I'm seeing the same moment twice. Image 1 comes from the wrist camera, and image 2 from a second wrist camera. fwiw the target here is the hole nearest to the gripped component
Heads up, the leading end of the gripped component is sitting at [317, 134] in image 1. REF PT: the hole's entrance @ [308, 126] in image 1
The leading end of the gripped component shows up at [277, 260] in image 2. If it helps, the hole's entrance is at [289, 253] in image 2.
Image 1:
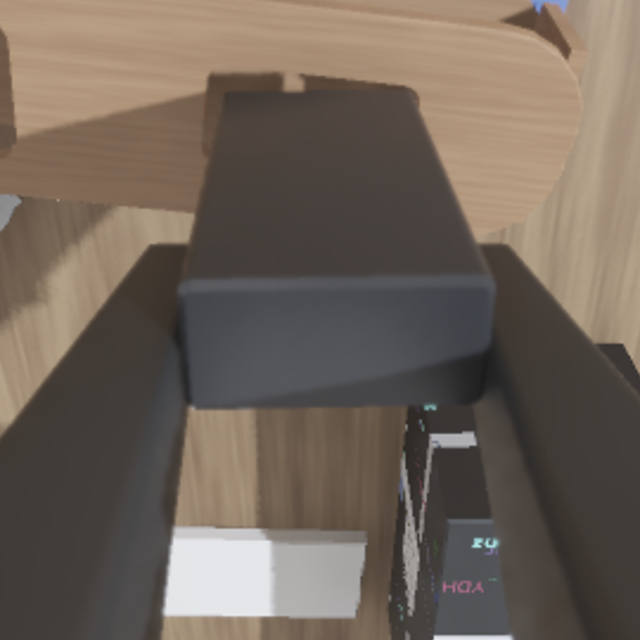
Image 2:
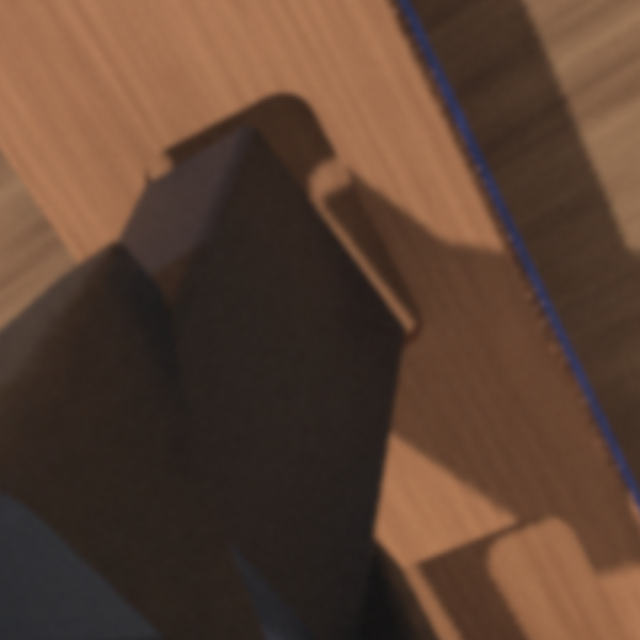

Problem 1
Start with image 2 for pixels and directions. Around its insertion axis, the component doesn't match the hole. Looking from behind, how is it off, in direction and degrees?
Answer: Counter-clockwise by 8°
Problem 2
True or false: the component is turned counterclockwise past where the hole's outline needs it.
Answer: True
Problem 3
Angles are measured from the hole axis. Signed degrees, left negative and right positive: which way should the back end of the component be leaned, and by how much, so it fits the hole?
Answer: +10°
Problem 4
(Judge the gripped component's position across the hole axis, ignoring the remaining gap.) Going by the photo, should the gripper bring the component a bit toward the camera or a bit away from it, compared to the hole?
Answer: A bit away from the camera, 1 mm.
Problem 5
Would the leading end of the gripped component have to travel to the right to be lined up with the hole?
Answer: Yes
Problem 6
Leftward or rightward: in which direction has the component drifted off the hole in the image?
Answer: Leftward
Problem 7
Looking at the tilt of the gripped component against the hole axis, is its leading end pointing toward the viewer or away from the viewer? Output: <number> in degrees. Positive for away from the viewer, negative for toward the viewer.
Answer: -5
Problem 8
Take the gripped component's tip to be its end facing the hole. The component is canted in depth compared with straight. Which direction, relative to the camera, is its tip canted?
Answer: Toward the camera
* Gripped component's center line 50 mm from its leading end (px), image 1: [334, 320]
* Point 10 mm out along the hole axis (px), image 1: [308, 161]
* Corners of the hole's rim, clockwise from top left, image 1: [207, 62], [424, 87], [399, 184], [200, 163]
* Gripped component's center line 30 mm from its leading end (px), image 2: [228, 420]
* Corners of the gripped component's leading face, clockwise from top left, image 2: [147, 189], [251, 126], [402, 328], [300, 377]
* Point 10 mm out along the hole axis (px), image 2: [291, 293]
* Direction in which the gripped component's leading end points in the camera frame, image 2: [0.18, -0.62, 0.76]
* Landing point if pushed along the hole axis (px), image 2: [277, 247]
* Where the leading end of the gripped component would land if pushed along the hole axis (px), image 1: [317, 123]
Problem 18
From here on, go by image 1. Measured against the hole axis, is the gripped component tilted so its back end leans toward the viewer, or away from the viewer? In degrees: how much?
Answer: Toward, 11 degrees
